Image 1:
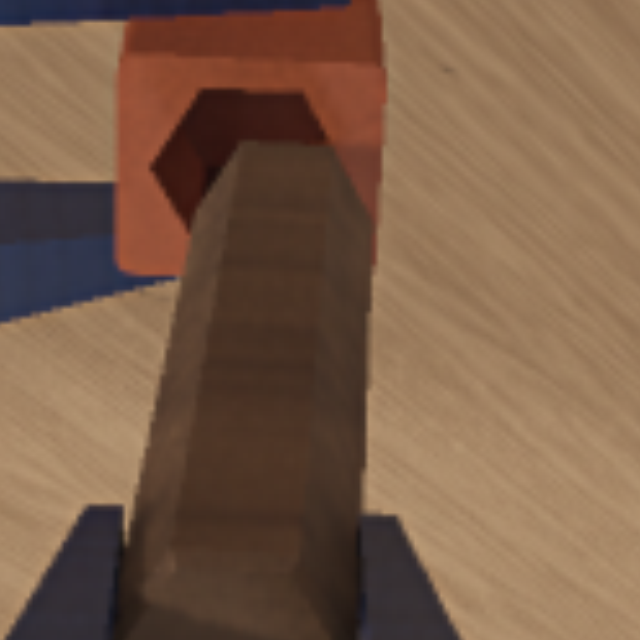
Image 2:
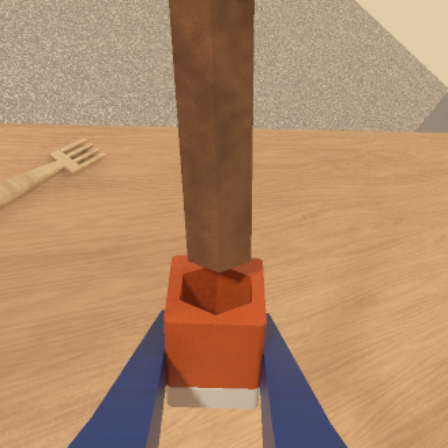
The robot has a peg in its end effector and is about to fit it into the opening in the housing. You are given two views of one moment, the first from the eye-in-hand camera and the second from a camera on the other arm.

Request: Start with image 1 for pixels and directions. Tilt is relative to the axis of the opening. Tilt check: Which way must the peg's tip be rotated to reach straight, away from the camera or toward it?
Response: The tip must be rotated 3° toward the camera.
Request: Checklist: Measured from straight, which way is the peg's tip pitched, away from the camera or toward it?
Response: The tip is pitched 3° away from the camera.
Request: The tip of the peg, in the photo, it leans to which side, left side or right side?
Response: right
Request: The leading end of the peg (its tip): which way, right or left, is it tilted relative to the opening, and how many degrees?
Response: Right, 3°
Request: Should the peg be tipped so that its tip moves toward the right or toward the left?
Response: Its tip should move toward the left.
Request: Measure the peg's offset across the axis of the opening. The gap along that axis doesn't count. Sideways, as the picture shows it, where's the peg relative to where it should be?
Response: Too far right
